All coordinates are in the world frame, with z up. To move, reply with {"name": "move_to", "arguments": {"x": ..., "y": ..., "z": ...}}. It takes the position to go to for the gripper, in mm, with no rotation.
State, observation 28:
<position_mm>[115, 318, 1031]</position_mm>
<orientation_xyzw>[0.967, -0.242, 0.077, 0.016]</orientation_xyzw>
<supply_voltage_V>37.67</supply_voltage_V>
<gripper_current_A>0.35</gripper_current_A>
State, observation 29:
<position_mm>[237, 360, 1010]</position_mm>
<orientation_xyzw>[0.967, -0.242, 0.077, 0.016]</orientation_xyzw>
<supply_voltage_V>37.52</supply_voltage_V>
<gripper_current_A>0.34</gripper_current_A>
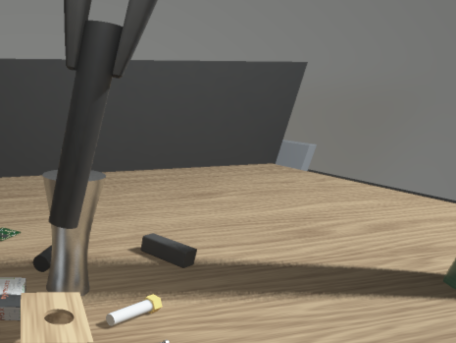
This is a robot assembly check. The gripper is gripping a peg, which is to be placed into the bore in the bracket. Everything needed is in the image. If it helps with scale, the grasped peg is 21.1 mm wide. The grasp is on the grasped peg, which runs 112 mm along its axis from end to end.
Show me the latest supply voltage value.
37.52 V
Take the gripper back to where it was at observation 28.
{"name": "move_to", "arguments": {"x": 115, "y": 318, "z": 1031}}
